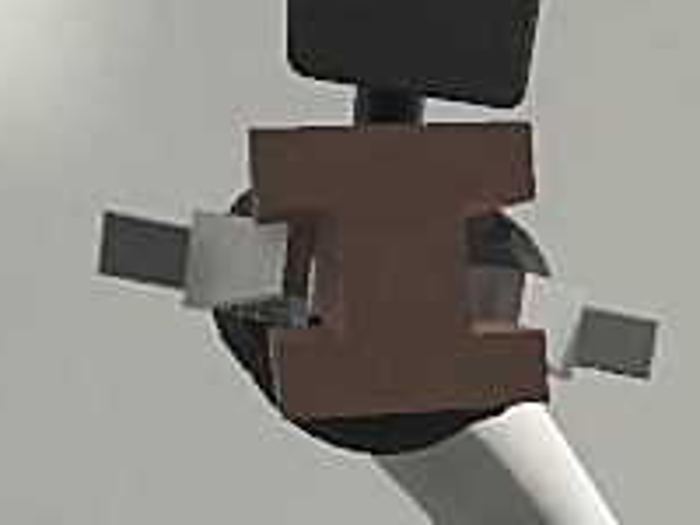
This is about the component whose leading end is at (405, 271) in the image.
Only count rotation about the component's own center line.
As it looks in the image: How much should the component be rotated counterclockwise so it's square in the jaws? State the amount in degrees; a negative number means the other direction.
-14

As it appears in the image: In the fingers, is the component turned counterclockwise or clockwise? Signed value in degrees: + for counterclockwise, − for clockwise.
14

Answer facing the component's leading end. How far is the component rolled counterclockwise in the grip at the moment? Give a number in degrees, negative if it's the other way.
14

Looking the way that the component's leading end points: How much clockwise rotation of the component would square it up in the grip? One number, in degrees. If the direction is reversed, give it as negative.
-14
